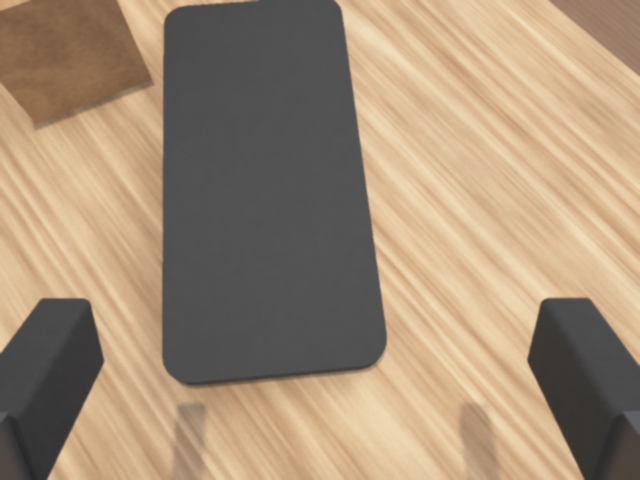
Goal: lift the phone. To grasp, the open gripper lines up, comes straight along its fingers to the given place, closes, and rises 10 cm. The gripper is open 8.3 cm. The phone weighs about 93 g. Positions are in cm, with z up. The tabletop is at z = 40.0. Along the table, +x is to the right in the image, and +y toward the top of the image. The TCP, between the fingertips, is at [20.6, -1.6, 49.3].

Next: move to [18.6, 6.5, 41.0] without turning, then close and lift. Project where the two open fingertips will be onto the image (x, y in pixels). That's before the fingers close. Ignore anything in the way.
[155, 165] and [372, 165]

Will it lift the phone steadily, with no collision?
Yes.

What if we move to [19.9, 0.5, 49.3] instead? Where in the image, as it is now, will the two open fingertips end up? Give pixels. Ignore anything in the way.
[80, 230] and [487, 230]

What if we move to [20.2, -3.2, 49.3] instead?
[63, 419] and [521, 418]
